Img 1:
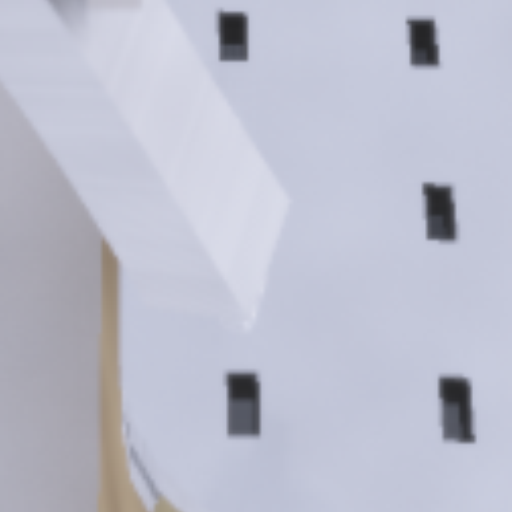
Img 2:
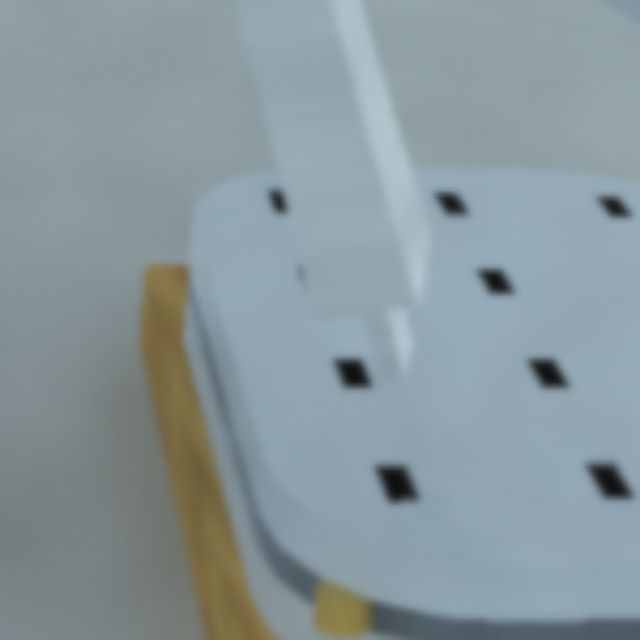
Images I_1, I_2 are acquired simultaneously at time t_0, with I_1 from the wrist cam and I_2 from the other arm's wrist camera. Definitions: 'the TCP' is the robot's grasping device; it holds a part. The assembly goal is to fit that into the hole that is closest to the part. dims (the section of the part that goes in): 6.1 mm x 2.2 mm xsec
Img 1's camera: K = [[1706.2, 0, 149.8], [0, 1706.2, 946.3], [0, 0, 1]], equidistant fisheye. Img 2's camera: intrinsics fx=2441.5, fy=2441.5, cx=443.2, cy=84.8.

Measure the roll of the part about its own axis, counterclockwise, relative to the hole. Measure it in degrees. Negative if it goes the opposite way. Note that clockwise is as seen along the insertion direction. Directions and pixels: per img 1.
-19
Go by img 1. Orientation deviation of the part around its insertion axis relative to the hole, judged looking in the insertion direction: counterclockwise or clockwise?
clockwise
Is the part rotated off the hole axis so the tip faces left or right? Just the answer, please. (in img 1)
right
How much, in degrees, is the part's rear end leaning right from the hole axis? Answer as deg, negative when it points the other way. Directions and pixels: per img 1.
-19
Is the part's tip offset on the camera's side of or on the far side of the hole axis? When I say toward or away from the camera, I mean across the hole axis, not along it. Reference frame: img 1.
far side
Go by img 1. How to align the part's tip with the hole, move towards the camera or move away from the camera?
towards
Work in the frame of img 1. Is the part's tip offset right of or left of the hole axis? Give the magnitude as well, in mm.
0 mm
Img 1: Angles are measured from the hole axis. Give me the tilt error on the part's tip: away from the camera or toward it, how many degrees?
Away from the camera, 3°
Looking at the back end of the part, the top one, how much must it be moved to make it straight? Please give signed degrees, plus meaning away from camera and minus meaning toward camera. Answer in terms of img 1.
+3°
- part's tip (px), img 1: (248, 302)
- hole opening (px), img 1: (243, 403)
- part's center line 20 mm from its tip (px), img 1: (172, 180)
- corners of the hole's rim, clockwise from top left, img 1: (228, 372), (257, 372), (258, 435), (229, 435)
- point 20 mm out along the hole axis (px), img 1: (255, 286)
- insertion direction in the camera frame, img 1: [0.00, 0.17, 0.99]
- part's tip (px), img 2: (396, 362)
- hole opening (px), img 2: (397, 483)
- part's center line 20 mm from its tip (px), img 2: (342, 161)
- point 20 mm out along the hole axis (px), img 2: (420, 271)
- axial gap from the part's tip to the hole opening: 9 mm
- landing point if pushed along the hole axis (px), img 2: (386, 455)
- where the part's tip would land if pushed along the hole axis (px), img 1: (242, 354)
